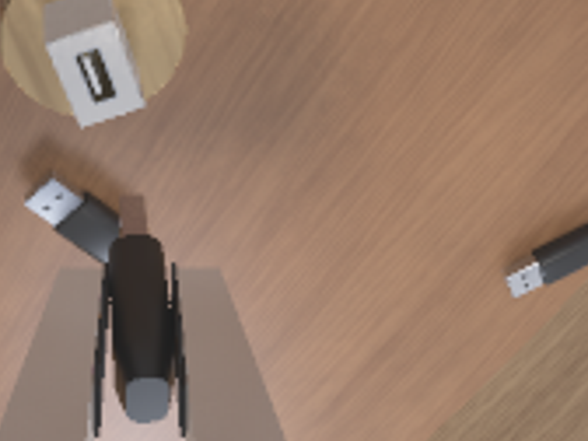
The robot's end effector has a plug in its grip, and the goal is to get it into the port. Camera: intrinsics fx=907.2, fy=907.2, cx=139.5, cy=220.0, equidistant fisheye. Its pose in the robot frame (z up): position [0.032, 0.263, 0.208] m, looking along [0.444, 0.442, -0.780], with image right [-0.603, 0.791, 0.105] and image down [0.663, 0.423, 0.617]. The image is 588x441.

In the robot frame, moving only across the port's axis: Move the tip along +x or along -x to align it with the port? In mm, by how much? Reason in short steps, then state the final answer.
Move right ≈ -2.7 mm, along [-0.69, 0.73, 0.00]
Move farther from the camera ≈ -2.3 mm, along [0.73, 0.69, 0.00]
x: -2.7 × -0.69 + -2.3 × 0.73 = 0.2 mm
So: +x, 0.2 mm
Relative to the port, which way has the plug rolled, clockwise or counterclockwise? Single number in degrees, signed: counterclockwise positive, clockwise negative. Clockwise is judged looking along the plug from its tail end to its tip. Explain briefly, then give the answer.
Across its tip, its midline runs from (118, 221) to (144, 220)
Matched to the port, that would run from (119, 224) to (143, 217)
So it's rolled about 17° clockwise
So: -17
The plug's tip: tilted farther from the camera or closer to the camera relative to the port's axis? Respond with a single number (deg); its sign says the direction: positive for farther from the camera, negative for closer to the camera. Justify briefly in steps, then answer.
If it were straight, the plug would be seen about 39° from end-on
It's seen about 39° from end-on
Its tail end leans 39 - 39 = 0°
So: 0
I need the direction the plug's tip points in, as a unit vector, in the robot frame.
[-0.04, 0.03, -1.00]
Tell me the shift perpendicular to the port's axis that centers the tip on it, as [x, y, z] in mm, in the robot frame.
[0.1, -3.5, 0.0]
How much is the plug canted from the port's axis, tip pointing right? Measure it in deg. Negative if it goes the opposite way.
2
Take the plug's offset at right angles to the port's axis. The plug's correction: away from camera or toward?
Toward the camera.
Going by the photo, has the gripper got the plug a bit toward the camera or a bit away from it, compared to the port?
A bit away from the camera, 2.3 mm.
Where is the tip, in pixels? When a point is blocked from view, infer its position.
(131, 220)
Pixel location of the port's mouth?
(96, 76)
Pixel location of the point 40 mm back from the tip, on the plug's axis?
(146, 396)
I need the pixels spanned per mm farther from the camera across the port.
4.0
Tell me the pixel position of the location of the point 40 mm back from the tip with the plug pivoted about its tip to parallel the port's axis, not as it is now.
(158, 393)
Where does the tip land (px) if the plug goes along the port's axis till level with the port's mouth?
(109, 83)
